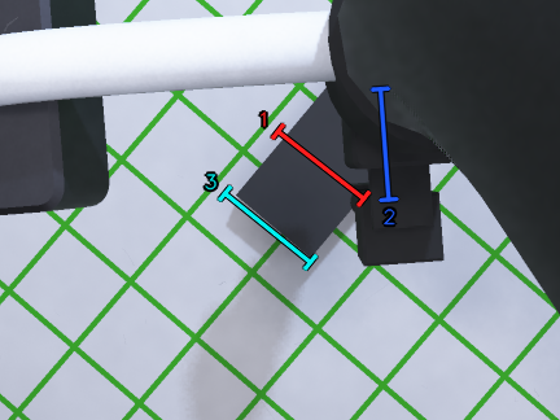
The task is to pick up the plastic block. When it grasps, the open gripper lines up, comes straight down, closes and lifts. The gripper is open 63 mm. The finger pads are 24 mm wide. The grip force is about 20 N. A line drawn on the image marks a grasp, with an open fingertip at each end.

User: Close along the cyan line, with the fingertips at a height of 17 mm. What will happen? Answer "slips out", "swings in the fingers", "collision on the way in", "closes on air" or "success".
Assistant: success
